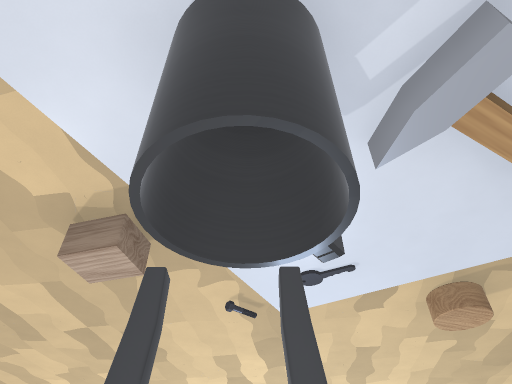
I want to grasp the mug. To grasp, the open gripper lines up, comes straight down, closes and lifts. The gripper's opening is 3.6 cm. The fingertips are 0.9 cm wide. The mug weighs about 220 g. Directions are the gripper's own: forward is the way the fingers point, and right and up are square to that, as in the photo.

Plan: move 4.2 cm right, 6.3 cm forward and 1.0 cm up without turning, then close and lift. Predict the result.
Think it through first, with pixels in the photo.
Open fingertips: (288, 128) and (374, 128)
Their height above the table: 5.2 cm
Way in: clear.
The fingers overlap it by 4.5 cm from their tips.
Width at the pads: 0.3 cm
Once gripped, the pads press on it head-on.
Weight: about 220 g
Center of mass: (255, 120), 3.2 cm horizontally from the middle of where it's gripped
The pads can hold that.
Answer: It's held firmly, and lifts cleanly.
